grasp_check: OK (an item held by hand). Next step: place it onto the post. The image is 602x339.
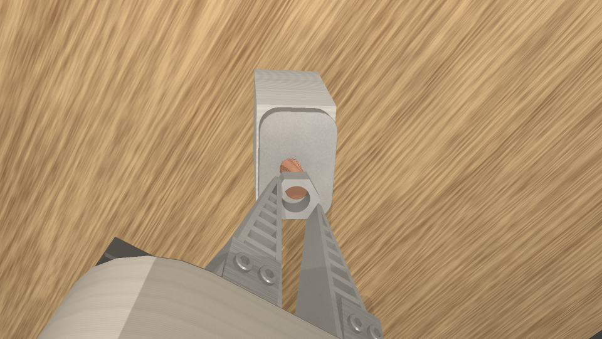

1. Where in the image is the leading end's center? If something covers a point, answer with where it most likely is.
[293, 190]
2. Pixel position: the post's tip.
[297, 188]
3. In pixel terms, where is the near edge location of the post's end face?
[293, 177]
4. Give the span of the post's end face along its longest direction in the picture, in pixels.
24 px
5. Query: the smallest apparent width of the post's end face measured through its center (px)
22 px
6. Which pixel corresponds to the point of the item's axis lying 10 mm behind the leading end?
[295, 199]
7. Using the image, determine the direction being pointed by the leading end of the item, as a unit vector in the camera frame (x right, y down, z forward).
[-0.13, -0.33, 0.94]
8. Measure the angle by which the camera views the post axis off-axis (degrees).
23°
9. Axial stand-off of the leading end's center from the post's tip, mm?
2 mm
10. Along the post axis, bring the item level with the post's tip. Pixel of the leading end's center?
[293, 189]
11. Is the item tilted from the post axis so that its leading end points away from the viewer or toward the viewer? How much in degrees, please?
0°
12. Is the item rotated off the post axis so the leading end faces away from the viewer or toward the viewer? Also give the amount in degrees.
0°
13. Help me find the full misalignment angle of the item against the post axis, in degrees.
1°
